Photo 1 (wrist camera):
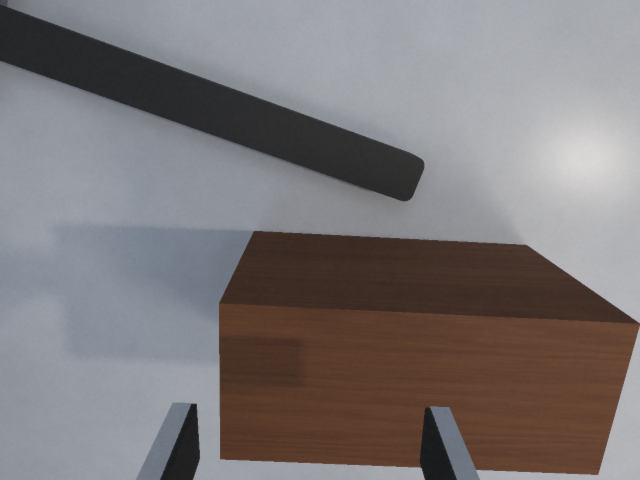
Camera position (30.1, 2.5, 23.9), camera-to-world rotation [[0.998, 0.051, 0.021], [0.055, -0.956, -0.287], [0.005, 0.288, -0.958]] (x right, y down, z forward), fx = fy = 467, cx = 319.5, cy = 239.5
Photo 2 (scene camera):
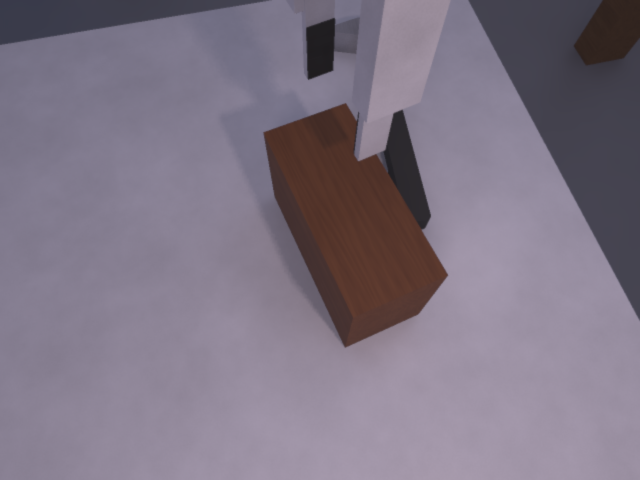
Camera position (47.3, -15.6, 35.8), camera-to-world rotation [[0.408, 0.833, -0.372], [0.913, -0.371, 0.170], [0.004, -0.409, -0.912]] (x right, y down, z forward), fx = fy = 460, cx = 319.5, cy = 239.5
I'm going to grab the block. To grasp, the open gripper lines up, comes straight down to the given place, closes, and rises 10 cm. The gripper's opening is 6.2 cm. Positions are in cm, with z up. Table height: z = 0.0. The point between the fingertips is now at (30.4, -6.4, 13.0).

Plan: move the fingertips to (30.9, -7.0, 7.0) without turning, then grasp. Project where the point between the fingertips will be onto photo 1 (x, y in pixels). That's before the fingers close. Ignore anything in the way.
(323, 344)

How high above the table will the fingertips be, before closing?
7.0 cm

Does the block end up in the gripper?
No.

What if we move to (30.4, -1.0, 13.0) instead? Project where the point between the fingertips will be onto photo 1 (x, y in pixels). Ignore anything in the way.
(321, 247)

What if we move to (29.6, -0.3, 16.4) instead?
(274, 267)
